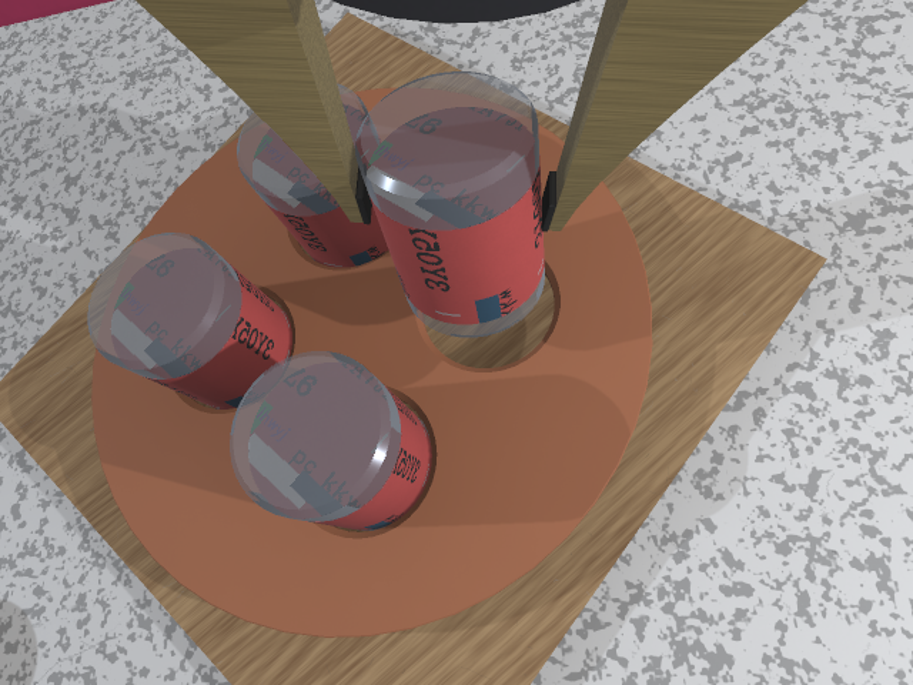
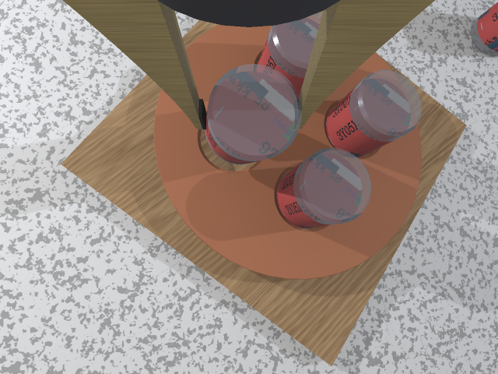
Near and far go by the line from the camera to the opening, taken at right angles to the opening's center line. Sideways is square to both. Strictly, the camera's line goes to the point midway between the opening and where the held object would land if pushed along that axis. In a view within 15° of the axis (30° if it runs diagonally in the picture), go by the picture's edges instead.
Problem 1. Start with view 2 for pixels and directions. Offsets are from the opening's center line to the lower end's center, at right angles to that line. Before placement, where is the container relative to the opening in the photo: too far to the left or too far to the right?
It's too far to the right.

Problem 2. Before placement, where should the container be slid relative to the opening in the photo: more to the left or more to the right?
It should be slid more to the left.

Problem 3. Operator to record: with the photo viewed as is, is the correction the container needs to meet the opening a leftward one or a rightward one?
Leftward

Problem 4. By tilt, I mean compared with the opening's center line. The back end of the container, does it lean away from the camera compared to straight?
No

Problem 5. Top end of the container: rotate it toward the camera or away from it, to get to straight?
Away

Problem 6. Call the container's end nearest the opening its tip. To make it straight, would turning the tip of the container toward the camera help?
Yes
